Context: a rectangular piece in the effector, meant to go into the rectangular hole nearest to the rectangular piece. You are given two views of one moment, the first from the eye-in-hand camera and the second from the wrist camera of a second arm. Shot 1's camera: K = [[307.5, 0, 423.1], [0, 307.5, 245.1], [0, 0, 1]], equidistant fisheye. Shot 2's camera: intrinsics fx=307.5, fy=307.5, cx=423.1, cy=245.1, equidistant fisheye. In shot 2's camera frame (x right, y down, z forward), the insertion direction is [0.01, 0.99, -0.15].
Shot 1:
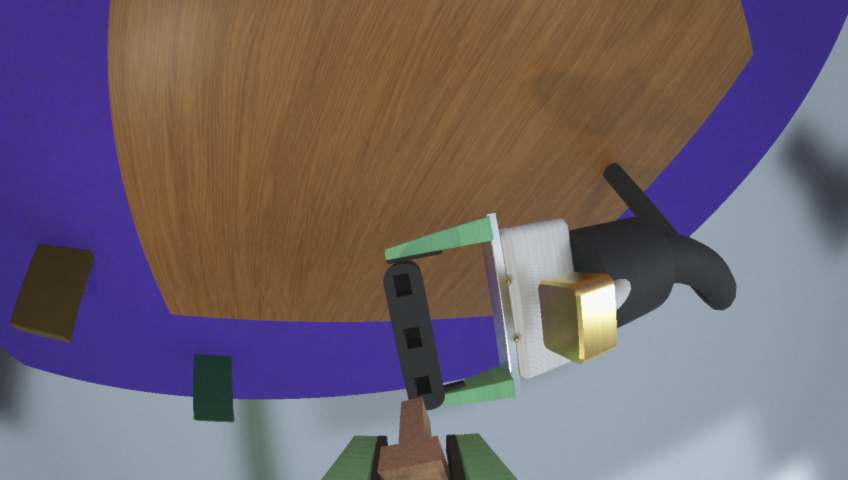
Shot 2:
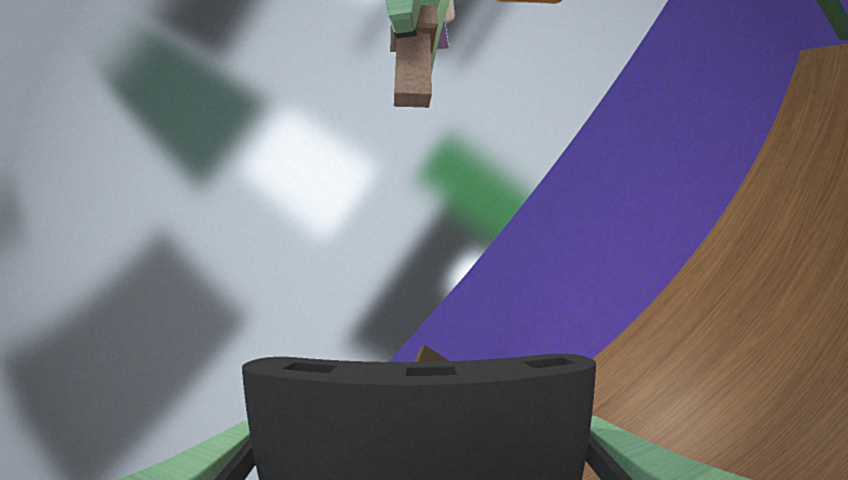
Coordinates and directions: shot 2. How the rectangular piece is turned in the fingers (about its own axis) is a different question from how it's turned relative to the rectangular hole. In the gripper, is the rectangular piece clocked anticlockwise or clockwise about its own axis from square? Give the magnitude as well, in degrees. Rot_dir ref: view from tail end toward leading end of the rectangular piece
Anticlockwise, 15°
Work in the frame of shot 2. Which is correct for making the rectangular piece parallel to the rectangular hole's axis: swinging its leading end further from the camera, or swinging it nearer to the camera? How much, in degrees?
0°
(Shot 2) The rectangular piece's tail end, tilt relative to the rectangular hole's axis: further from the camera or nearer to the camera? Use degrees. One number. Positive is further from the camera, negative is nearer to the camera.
0
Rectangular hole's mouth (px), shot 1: (413, 338)
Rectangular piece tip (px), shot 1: (415, 411)
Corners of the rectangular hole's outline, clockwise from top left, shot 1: (403, 329), (418, 326), (422, 346), (407, 349)
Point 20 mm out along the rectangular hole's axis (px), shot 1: (413, 352)
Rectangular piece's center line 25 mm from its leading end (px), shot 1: (417, 466)
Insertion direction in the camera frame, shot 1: [-0.03, 0.00, 1.00]
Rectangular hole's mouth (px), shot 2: (431, 370)
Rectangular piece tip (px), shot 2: (412, 100)
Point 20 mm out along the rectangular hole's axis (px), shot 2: (430, 274)
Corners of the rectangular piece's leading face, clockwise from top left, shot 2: (394, 92), (432, 94), (429, 108), (393, 107)
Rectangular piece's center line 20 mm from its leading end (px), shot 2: (412, 45)
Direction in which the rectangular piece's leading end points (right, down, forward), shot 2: [0.01, 0.99, -0.15]
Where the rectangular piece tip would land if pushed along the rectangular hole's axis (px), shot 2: (413, 371)
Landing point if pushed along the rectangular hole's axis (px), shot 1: (414, 345)
